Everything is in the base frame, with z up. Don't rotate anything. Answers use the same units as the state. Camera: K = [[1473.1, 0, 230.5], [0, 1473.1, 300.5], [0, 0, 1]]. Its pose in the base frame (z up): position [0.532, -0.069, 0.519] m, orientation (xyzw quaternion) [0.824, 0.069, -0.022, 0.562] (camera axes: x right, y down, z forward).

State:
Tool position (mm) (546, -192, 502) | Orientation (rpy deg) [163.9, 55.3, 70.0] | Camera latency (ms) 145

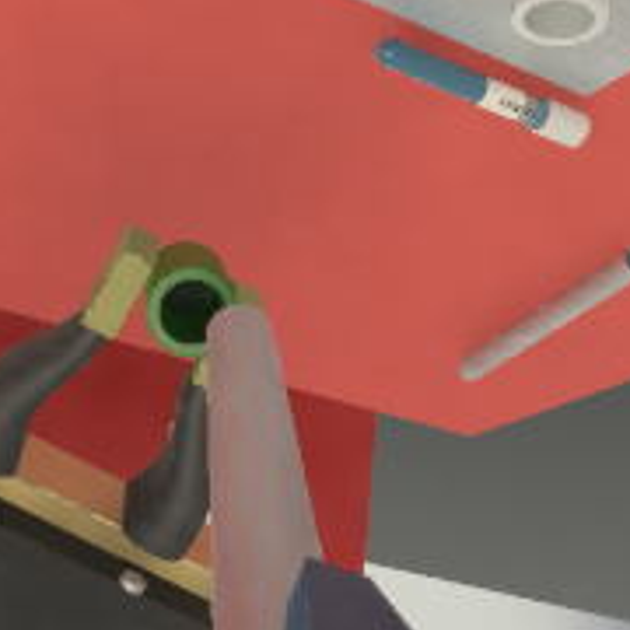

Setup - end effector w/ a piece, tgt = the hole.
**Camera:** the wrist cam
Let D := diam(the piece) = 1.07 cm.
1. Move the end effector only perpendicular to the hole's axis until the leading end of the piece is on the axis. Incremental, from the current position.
(-7, 0, 0)

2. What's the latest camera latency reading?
145 ms
